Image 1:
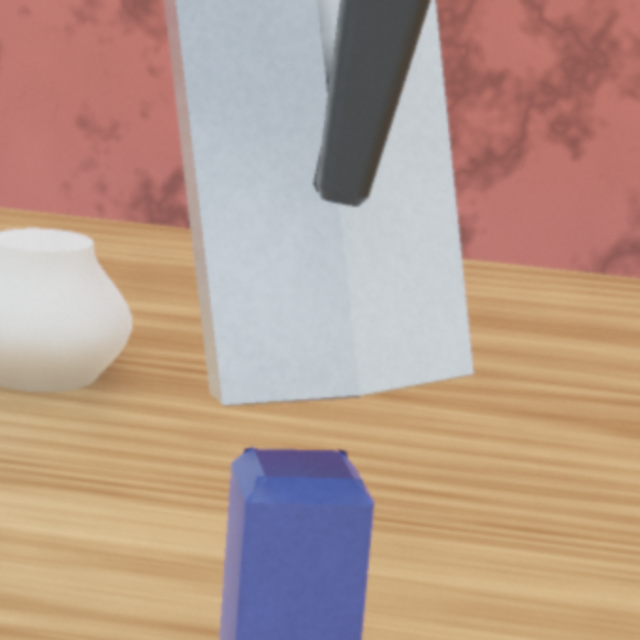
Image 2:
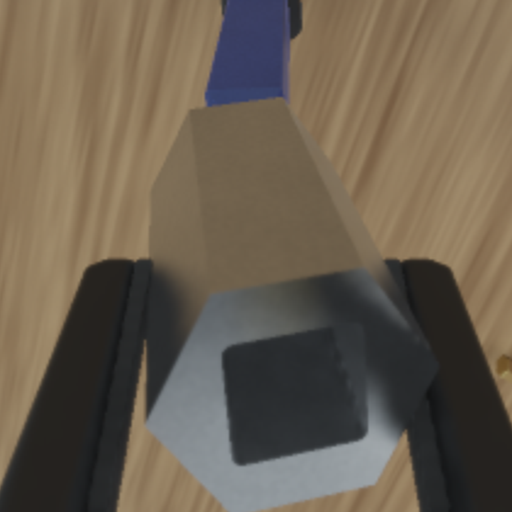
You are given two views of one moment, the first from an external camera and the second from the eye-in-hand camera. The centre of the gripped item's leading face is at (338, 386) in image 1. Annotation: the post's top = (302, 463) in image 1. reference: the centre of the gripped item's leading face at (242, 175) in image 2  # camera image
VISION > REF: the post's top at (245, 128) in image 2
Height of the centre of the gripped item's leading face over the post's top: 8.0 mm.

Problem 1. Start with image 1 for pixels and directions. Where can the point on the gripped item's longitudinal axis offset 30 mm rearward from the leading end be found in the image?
(304, 76)
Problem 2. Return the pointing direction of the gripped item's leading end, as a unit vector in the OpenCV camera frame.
[0.12, 0.99, 0.11]
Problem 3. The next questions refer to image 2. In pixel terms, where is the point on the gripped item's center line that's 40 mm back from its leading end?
(297, 393)
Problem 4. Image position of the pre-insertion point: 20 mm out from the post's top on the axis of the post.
(235, 217)
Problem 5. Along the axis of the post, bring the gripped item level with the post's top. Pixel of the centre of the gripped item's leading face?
(246, 143)
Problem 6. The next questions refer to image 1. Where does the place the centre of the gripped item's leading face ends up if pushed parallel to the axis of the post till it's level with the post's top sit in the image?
(331, 464)
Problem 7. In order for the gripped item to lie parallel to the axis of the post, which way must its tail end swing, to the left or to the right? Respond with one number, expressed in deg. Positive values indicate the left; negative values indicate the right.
-11
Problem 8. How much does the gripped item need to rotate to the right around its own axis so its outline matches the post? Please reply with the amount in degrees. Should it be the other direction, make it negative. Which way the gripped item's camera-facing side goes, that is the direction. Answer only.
1
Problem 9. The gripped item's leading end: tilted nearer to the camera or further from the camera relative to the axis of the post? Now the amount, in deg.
nearer, 11°
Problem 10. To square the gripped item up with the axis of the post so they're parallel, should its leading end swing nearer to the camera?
no
